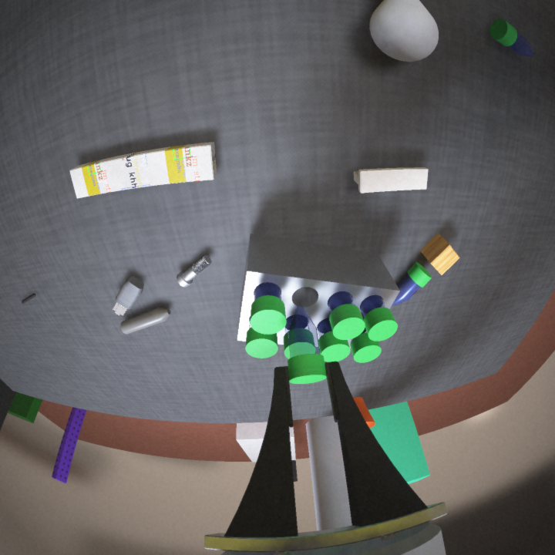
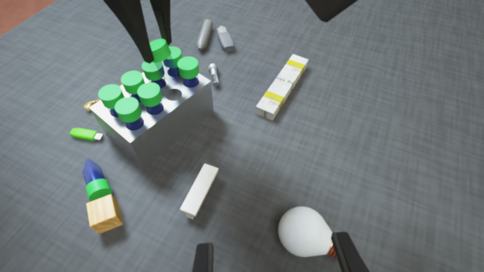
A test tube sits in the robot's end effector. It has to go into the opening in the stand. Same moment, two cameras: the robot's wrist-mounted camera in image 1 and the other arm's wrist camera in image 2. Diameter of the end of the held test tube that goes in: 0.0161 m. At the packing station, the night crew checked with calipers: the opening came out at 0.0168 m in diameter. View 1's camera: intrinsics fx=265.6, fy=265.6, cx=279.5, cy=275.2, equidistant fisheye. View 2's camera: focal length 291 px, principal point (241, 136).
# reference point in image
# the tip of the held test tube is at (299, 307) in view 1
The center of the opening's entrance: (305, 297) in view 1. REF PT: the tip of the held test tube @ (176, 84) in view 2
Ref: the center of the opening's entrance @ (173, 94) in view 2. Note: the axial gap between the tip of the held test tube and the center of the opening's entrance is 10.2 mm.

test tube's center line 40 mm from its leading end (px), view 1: (307, 374)
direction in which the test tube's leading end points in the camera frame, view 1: [-0.07, -0.81, 0.58]
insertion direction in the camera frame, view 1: [-0.05, -0.60, 0.80]
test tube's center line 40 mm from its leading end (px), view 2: (156, 47)
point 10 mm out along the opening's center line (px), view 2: (171, 87)
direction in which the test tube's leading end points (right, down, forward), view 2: [0.26, 0.66, 0.70]
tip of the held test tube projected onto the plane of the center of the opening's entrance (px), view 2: (177, 92)
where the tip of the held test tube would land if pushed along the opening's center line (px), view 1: (297, 295)

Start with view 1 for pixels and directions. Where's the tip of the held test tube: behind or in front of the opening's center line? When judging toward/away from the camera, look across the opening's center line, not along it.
in front

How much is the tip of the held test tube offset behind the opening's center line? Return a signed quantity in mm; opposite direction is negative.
-2.3

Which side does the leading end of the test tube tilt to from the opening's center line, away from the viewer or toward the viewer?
toward

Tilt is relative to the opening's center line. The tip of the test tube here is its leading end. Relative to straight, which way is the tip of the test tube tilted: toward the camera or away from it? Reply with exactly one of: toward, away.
toward

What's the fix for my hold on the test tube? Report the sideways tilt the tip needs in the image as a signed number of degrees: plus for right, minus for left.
-2.1°

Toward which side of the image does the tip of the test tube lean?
Right
